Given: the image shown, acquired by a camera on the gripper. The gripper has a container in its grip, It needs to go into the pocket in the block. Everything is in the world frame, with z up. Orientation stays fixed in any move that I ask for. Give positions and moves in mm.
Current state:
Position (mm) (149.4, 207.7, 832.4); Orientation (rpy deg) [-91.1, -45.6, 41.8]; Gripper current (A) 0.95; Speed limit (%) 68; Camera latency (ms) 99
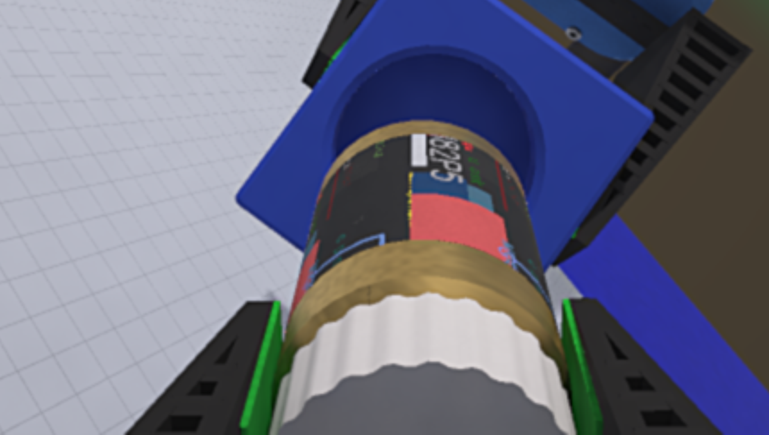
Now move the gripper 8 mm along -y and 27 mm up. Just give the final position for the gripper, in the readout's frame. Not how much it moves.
(149.4, 199.7, 859.4)
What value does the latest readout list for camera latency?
99 ms
